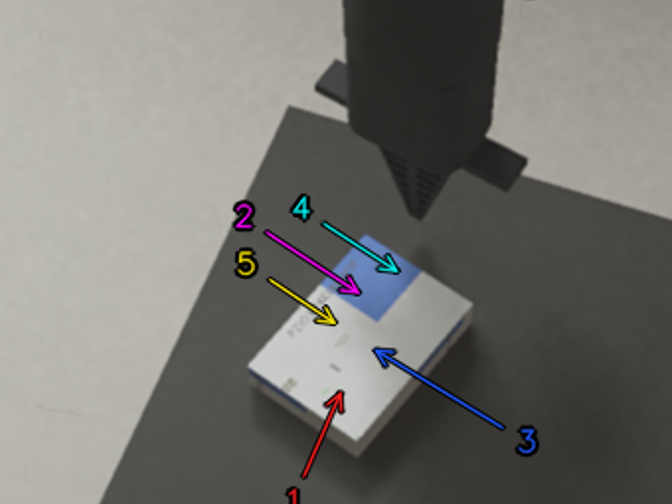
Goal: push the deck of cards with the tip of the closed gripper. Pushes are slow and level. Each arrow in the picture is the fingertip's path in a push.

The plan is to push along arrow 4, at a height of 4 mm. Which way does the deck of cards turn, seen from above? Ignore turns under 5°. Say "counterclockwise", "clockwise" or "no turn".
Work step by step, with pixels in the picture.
The push goes from (323, 223) to (396, 270).
In the picture, it goes mostly right.
The center of mass is at (361, 343). Projected to the push's height, it's at (361, 348).
The push's line passes above the center of mass.
Pushing right, above the center of mass, turns it clockwise.
Answer: clockwise
